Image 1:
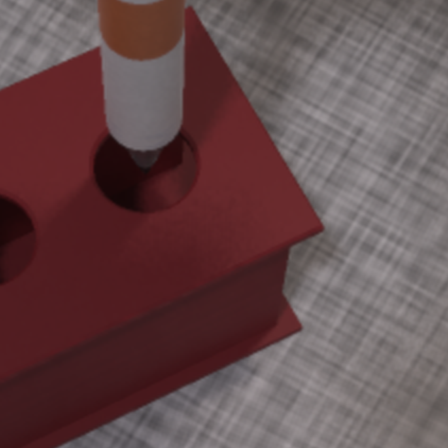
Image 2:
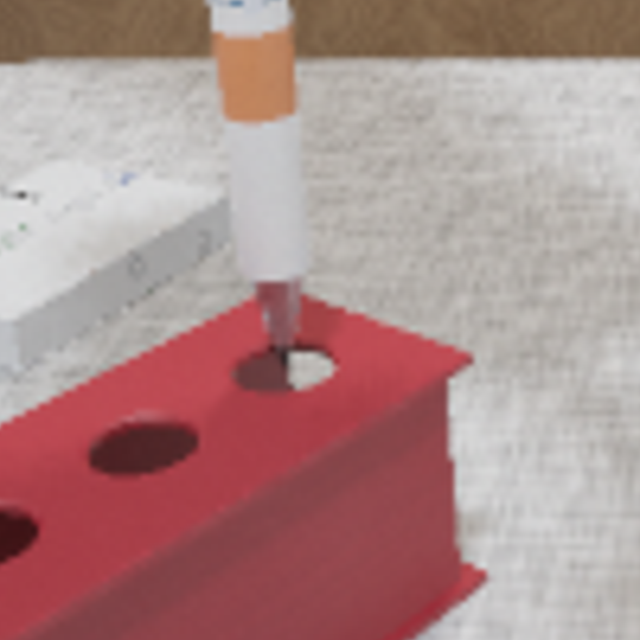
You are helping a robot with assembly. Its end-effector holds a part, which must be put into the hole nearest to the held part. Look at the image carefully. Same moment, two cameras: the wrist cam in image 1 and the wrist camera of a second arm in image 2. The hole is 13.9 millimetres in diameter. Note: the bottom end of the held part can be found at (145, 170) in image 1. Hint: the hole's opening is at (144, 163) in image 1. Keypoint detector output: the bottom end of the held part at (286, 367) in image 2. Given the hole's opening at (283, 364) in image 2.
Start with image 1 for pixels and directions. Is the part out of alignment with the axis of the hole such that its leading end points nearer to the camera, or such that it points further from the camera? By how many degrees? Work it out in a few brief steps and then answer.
If it were straight, the part would be seen about 28° from end-on
It's seen about 26° from end-on
Its tail end leans 28 - 26 = 2° nearer to the camera, so its leading end points further from the camera
Answer: further, 2°
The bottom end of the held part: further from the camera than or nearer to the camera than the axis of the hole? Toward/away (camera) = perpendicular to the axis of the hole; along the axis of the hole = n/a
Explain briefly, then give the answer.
Image 1: leading end at (145, 170), hole at (144, 163)
Image 2: leading end at (286, 367), hole at (283, 364)
Let g be the gap along the axis, d the offset away from image 1's camera, and s the offset to the right in image 1
s ≈ 0.1 mm
In image 1 it looks -0.9 mm out along the axis: 0.47 g + 0.88 d = -0.9
In image 2 it looks -0.4 mm out along the axis: 0.88 g + 0.45 d + 0.12 s = -0.4
Solving: g = 0.1 mm, d = -1.1 mm
Answer: nearer
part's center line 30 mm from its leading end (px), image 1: (142, 56)
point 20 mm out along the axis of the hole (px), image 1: (142, 85)
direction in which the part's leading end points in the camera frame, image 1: [0.00, 0.27, 0.96]
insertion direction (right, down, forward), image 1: [0.00, 0.31, 0.95]
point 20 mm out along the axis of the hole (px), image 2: (267, 229)
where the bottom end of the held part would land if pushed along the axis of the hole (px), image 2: (286, 368)
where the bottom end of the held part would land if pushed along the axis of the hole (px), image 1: (145, 171)
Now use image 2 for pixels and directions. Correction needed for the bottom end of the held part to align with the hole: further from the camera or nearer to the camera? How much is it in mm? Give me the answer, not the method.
further, 1.1 mm
